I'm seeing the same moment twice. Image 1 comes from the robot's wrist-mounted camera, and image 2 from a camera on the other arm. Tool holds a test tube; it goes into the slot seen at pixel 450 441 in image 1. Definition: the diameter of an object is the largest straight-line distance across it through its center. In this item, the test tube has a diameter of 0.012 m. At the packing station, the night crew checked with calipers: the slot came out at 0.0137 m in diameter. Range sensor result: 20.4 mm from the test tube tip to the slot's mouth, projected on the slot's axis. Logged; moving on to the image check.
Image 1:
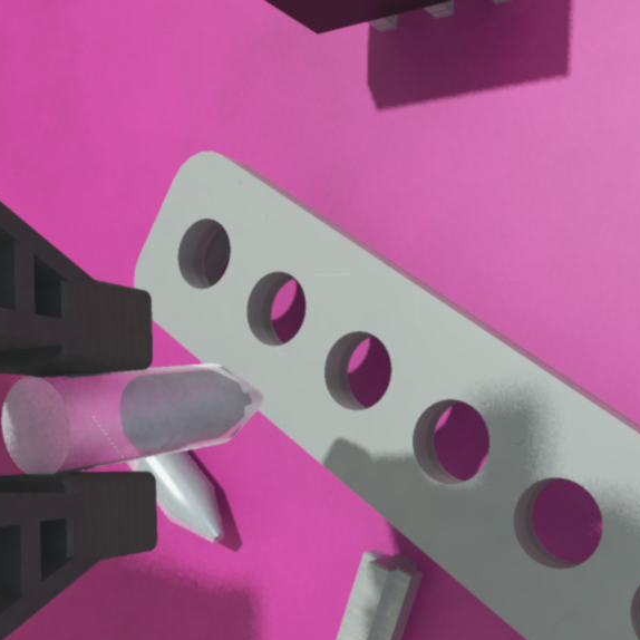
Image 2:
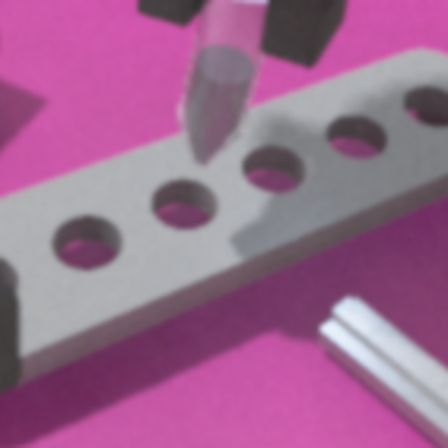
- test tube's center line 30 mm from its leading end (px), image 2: [230, 40]
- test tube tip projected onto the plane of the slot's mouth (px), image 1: [328, 401]
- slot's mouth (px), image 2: [274, 168]
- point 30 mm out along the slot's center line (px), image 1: [349, 444]

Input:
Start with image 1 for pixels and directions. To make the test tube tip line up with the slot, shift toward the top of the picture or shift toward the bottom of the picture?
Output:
down

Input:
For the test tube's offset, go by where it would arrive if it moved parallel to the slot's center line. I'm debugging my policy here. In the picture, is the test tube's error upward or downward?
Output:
Upward

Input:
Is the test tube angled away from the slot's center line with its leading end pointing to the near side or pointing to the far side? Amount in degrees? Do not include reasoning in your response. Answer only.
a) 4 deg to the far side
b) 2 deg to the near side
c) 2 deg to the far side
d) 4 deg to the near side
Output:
c

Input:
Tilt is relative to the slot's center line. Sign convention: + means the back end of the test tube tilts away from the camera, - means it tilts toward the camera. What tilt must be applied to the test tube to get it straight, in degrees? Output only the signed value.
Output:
+2
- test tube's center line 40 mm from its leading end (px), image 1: [58, 424]
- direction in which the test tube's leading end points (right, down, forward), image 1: [0.54, -0.11, 0.83]
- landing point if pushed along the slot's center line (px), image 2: [194, 234]
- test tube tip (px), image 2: [200, 161]

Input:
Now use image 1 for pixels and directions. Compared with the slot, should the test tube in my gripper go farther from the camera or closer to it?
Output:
It should go closer to the camera.
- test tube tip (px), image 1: [256, 398]

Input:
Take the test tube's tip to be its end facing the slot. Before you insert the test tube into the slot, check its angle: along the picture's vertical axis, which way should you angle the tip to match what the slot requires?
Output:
Down

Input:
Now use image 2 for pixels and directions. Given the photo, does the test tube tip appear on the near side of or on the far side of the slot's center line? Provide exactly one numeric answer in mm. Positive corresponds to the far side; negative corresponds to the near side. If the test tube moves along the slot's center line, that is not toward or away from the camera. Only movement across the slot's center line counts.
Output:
-20

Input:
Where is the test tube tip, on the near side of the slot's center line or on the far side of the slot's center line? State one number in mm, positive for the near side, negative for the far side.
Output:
20

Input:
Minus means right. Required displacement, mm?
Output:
-14 mm

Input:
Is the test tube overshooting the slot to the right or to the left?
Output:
left
